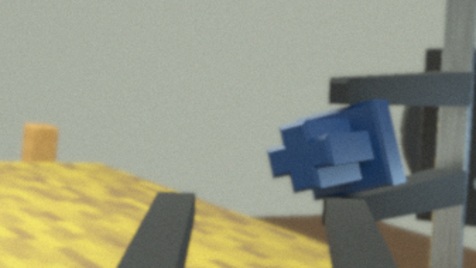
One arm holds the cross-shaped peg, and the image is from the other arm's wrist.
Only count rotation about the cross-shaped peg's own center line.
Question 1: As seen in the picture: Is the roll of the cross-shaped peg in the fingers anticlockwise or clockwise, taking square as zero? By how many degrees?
17° anticlockwise
